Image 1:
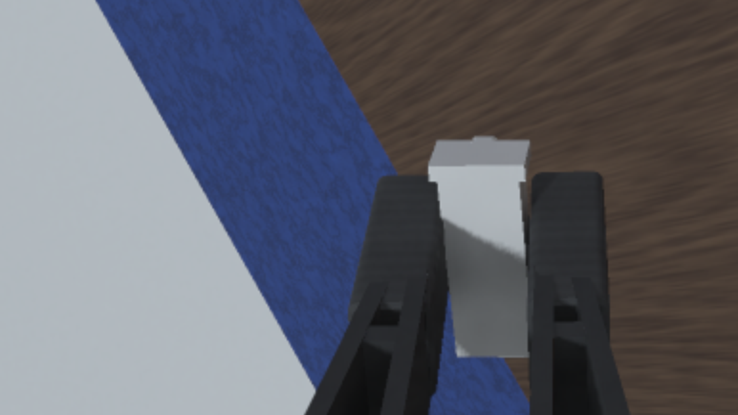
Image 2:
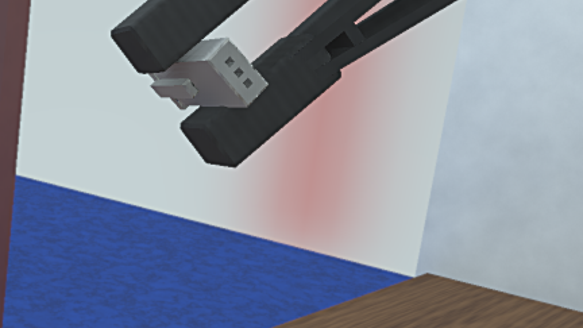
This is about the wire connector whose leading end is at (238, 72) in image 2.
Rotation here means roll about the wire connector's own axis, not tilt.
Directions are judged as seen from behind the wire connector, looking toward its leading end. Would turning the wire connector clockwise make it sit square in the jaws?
No
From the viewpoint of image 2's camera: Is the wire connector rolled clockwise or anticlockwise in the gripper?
Anticlockwise
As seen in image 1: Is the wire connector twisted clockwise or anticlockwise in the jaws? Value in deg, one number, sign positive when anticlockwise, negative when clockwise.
-6
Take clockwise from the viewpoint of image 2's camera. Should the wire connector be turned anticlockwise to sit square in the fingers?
No
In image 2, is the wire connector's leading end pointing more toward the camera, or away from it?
Toward
